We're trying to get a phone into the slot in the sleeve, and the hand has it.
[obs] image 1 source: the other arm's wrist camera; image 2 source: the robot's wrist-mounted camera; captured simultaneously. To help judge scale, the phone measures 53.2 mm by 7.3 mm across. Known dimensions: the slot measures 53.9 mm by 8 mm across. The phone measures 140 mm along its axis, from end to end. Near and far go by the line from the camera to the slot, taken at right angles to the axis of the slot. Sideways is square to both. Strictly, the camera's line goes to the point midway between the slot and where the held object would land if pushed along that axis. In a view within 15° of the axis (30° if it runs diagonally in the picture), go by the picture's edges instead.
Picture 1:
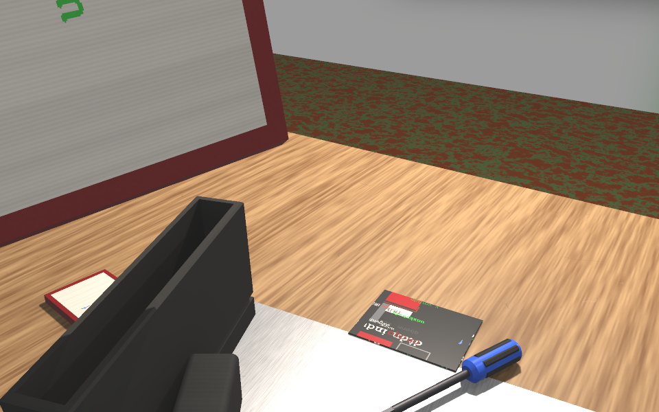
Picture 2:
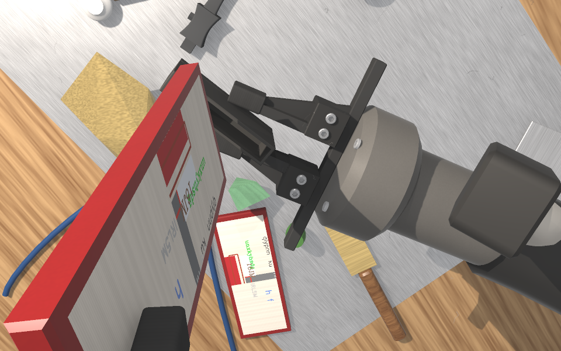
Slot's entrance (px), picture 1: [147, 278]
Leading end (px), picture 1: [142, 189]
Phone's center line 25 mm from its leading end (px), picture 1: [93, 39]
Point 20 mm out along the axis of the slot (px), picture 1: [124, 174]
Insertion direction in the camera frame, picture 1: [0.02, 0.86, 0.51]
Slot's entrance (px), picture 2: [219, 120]
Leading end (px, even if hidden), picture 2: [205, 125]
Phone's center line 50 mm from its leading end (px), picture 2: [182, 183]
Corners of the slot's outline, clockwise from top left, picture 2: [174, 75], [271, 149], [260, 162], [163, 89]
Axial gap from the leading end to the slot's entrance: 14.2 mm
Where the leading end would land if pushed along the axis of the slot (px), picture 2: [207, 115]
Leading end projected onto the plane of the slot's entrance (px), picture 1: [156, 258]

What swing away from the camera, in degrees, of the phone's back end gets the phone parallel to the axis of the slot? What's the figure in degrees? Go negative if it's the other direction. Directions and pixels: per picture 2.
-6.4

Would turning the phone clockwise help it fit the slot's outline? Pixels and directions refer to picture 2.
No.

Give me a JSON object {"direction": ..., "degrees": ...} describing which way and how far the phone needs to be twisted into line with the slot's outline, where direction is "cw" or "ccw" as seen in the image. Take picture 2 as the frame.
{"direction": "ccw", "degrees": 40.7}

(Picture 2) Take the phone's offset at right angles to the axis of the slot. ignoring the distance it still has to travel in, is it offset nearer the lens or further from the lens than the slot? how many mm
nearer the lens, 1.2 mm

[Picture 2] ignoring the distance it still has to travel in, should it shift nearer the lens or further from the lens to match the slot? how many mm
further from the lens, 1.2 mm

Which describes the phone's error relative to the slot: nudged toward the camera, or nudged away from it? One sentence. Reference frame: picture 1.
It's nudged away from the camera.

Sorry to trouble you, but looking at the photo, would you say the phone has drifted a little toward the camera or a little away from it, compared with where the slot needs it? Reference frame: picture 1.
away
